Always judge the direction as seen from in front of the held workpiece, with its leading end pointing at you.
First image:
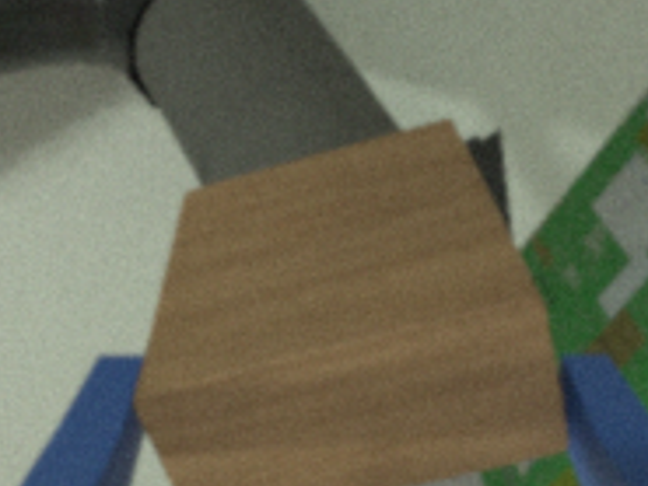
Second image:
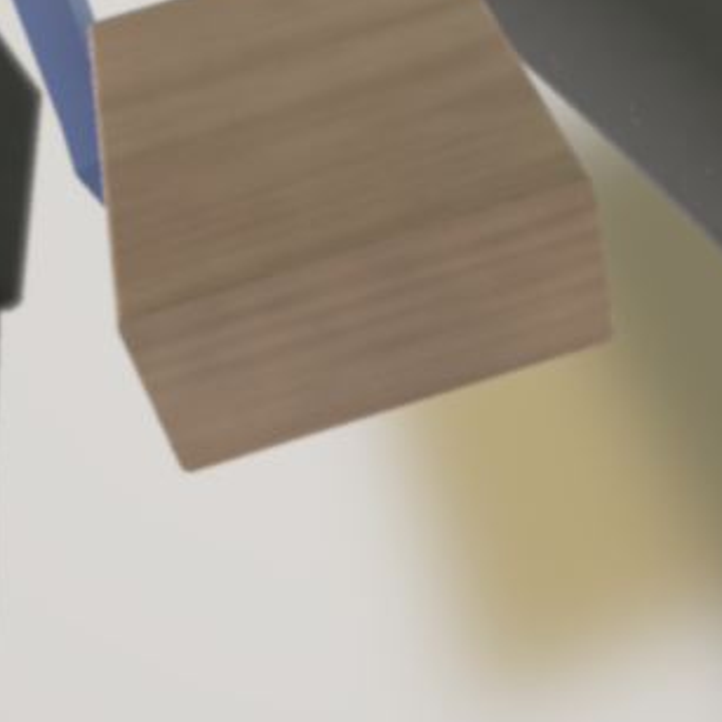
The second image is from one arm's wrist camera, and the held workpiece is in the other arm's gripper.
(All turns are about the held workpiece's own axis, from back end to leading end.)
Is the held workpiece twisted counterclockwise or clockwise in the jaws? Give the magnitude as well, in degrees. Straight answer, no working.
16 degrees clockwise
